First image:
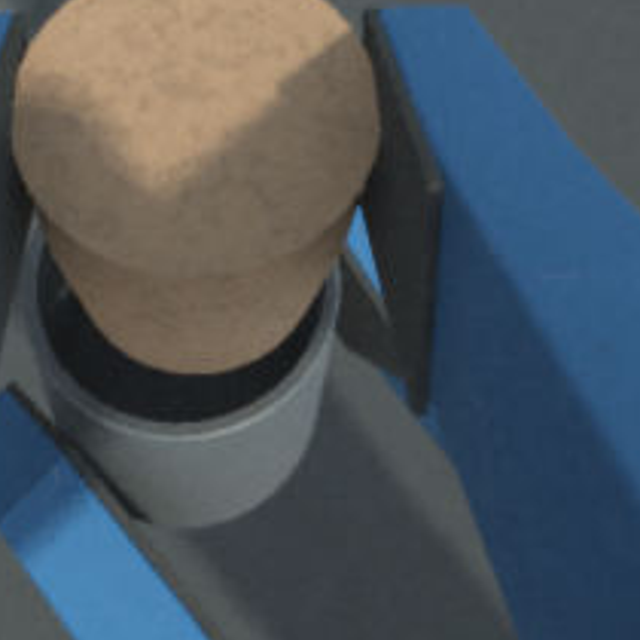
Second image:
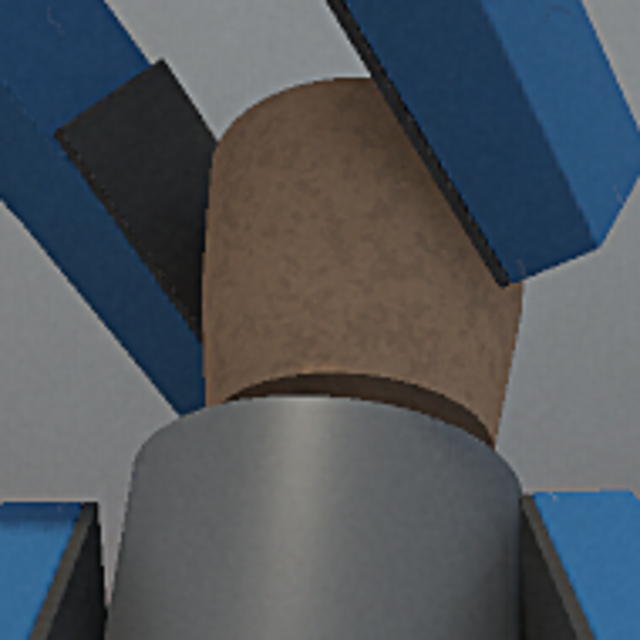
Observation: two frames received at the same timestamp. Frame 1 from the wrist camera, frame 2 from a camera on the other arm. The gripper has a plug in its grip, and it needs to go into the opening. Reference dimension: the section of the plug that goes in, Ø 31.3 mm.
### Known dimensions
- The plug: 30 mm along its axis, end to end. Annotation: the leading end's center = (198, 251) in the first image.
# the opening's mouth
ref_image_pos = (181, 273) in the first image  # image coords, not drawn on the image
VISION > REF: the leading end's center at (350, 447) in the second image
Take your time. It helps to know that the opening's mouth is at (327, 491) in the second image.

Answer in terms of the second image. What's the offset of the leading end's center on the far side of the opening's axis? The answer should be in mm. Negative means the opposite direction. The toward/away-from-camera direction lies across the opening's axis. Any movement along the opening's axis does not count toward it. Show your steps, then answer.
The second image: leading end at (350, 447), opening at (327, 491)
The first image: leading end at (198, 251), opening at (181, 273)
Let g be the gap along the axis, d the offset away from the second image's camera, and s the offset to the right in the second image
s ≈ 1.7 mm
In the second image it looks 4.2 mm out along the axis: 0.9 g - 0.44 d = 4.2
In the first image it looks 2.2 mm out along the axis: 0.42 g + 0.68 d + 0.6 s = 2.2
Solving: g = 4.2 mm, d = -0.9 mm
Answer: -0.9
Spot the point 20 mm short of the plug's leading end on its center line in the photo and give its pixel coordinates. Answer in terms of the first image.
(197, 157)
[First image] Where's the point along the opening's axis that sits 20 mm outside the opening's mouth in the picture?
(178, 185)
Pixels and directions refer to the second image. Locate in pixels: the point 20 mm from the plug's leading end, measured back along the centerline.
(364, 271)
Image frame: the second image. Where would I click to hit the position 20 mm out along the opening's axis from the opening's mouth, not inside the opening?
(343, 310)
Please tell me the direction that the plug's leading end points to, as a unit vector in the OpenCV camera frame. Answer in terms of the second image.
[-0.06, 0.88, -0.47]
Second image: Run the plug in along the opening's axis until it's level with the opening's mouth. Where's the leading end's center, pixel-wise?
(347, 488)
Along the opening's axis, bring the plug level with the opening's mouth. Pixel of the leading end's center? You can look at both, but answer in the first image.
(198, 268)
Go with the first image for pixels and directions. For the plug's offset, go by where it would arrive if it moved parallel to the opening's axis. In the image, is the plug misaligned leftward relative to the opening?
No
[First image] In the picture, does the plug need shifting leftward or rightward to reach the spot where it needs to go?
It needs shifting leftward.
